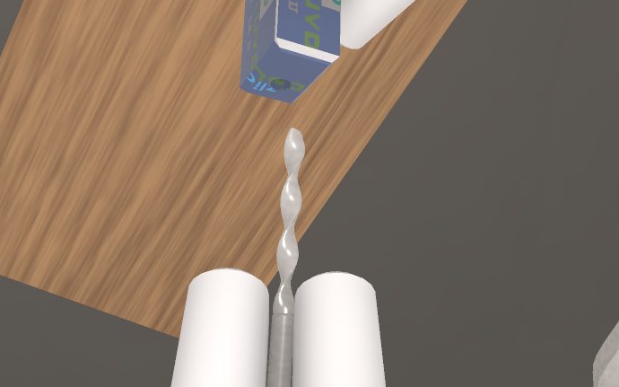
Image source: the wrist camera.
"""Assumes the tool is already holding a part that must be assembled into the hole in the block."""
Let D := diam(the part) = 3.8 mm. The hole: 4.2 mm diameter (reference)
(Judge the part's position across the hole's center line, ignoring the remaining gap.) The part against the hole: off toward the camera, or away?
toward the camera
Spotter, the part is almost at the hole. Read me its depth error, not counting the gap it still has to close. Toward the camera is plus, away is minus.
+4 mm
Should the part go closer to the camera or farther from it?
Farther
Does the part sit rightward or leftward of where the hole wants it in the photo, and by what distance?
Rightward, 3 mm
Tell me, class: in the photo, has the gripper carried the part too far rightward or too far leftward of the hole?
It has carried it too far rightward.
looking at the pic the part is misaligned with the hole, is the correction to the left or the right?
to the left
